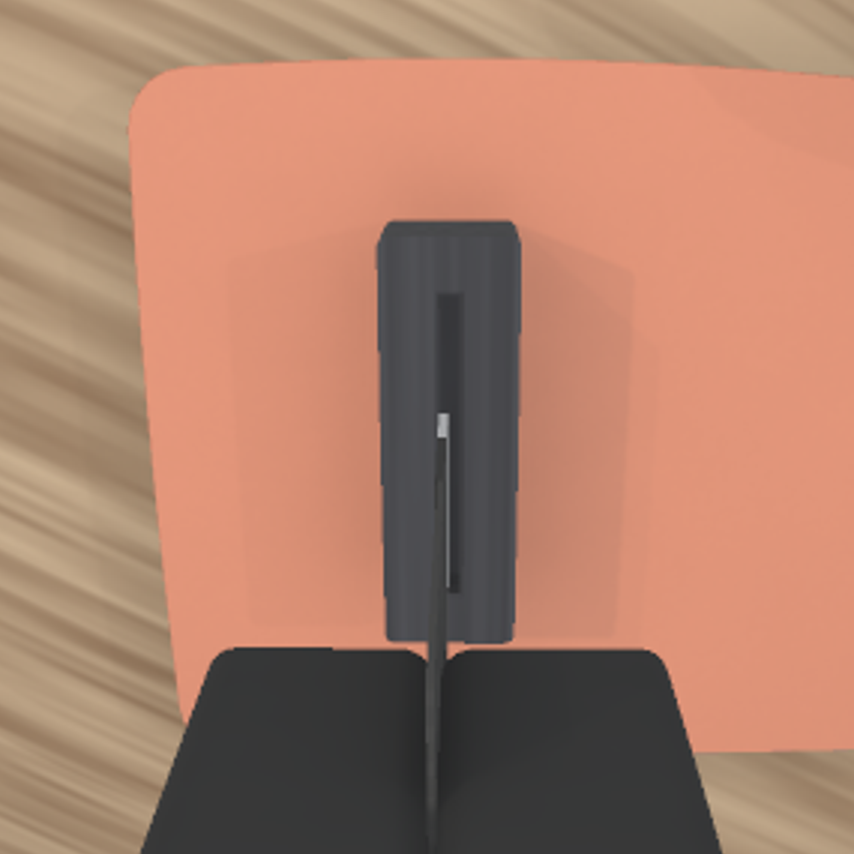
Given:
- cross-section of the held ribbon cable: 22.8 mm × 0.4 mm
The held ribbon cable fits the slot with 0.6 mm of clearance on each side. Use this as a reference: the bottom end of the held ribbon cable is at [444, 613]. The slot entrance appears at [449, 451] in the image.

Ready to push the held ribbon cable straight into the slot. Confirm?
Yes. It's lined up and straight, so push it straight in.
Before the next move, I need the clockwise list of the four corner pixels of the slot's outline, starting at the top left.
[438, 295], [460, 295], [459, 594], [439, 594]
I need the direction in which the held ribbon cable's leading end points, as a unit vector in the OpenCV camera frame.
[0.00, -0.43, 0.90]
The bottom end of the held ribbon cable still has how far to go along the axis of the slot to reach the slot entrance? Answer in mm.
27.5 mm
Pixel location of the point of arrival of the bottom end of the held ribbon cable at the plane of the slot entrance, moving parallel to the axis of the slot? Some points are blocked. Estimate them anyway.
[449, 451]
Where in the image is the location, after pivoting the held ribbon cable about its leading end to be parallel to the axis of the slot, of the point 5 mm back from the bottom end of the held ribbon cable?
[442, 657]
